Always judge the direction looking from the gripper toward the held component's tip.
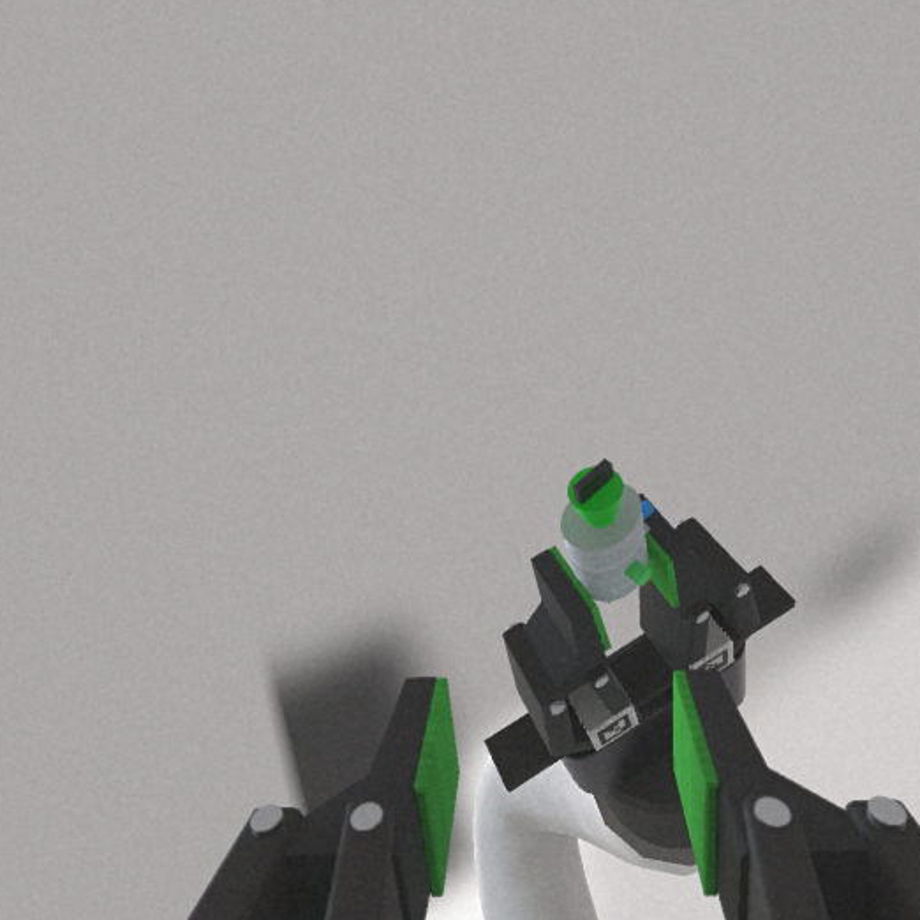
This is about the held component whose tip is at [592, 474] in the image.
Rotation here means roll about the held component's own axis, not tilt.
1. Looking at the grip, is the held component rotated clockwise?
Yes

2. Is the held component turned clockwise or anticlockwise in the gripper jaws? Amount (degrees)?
14° clockwise
